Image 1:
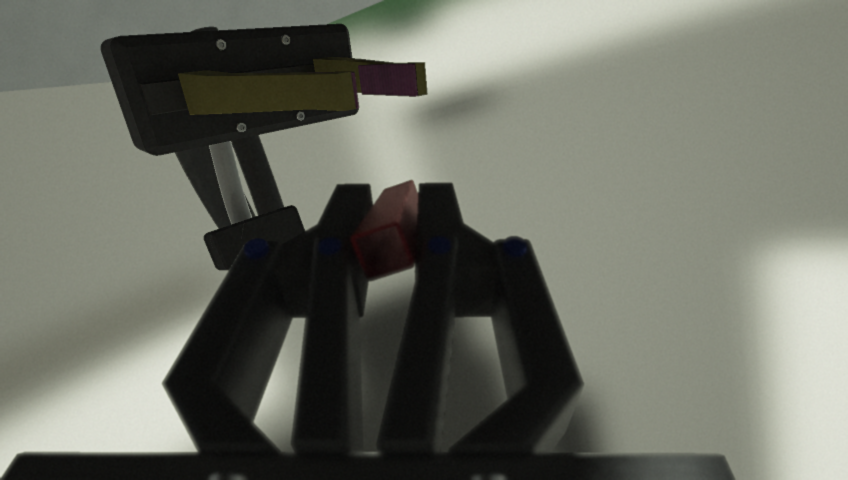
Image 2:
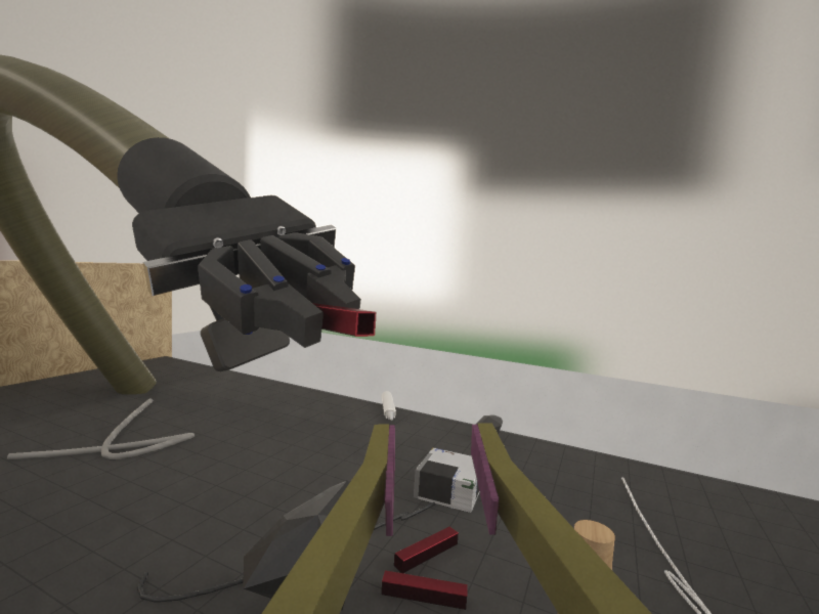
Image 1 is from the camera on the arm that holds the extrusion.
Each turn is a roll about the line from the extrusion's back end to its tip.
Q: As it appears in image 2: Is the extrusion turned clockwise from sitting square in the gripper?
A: yes

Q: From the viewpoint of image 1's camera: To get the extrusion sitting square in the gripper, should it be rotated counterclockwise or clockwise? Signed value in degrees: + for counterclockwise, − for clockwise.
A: -18
